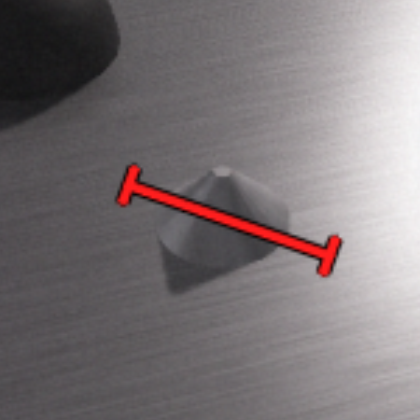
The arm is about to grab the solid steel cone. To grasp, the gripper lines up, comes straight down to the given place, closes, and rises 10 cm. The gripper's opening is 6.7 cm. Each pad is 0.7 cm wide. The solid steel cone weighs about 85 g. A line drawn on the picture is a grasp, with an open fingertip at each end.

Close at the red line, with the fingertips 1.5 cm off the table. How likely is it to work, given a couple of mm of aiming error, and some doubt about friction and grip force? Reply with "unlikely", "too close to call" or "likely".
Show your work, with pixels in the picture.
Open fingertips: [128, 185] and [329, 255]
Way in: clear.
Between the pads: nothing. They close 0.4 cm to the side of it.
Answer: unlikely
